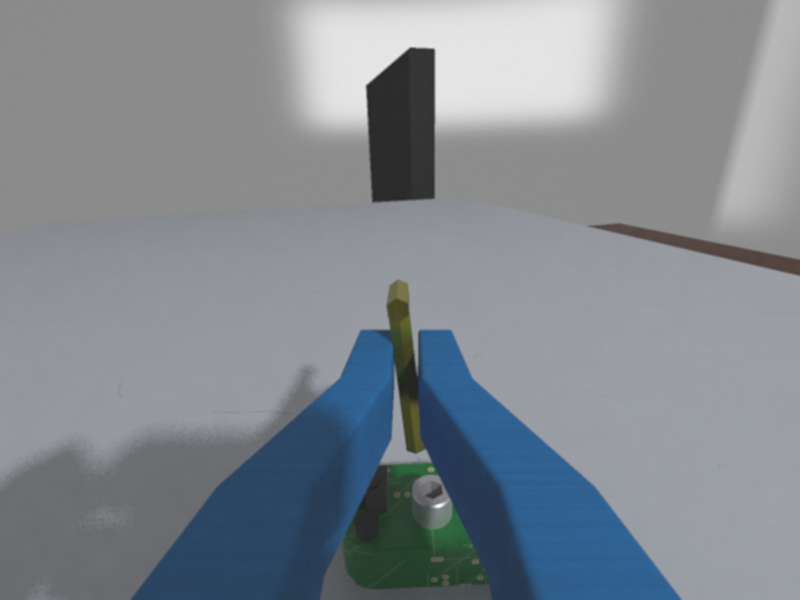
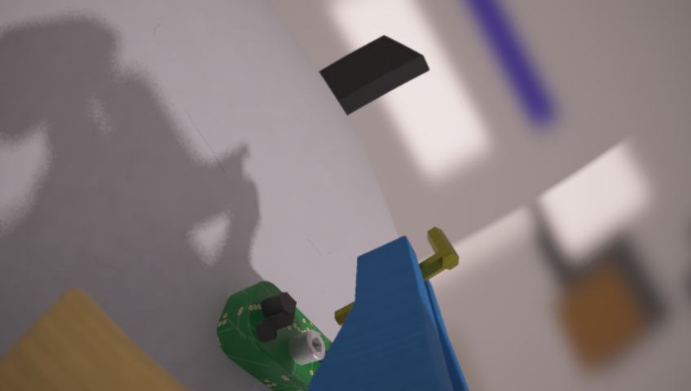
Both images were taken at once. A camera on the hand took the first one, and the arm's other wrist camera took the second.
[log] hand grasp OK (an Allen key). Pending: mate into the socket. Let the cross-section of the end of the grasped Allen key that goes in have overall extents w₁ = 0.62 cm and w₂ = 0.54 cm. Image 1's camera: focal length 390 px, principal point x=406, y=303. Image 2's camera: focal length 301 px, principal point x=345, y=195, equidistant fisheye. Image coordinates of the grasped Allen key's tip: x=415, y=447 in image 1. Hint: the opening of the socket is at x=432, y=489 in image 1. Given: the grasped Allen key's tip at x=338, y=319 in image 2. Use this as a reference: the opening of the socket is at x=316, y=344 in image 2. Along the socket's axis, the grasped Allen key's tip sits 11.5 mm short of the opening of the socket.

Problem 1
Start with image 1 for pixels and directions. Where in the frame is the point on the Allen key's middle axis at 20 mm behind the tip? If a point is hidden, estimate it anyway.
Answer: x=408, y=386

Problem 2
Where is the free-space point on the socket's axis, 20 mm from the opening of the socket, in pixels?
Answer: x=431, y=432

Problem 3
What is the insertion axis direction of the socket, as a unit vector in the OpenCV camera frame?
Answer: [0.03, 0.93, 0.36]

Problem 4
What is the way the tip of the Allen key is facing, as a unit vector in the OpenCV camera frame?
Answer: [0.11, 0.94, 0.31]

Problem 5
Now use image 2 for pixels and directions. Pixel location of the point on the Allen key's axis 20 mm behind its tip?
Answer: x=387, y=292

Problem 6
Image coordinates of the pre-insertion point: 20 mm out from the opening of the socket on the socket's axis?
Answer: x=366, y=326

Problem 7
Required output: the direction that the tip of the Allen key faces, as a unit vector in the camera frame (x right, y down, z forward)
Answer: [-0.81, 0.55, 0.19]

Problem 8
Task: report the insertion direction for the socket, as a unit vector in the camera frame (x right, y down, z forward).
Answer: [-0.86, 0.46, 0.21]

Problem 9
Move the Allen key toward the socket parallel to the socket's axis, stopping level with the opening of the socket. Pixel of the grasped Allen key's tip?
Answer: x=311, y=329

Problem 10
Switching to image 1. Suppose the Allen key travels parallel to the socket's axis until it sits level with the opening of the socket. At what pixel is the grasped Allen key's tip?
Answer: x=416, y=478

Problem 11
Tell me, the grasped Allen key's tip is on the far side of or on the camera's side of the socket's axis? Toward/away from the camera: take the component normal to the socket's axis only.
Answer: far side

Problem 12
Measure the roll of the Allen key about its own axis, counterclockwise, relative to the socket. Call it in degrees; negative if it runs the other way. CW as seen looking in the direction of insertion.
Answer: -2

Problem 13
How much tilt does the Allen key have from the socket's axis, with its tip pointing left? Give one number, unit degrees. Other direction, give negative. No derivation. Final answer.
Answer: -5

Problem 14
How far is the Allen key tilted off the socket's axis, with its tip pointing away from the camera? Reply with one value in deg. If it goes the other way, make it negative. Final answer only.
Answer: -3

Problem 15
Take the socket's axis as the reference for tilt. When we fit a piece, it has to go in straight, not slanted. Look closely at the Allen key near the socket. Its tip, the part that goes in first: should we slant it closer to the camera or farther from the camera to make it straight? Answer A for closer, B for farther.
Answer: B

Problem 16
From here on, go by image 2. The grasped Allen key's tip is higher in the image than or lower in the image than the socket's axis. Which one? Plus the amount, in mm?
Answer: 6 mm higher

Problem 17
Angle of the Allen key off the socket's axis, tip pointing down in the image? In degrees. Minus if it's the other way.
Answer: 6

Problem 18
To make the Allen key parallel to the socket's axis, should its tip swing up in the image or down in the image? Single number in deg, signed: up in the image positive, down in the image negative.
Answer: 6
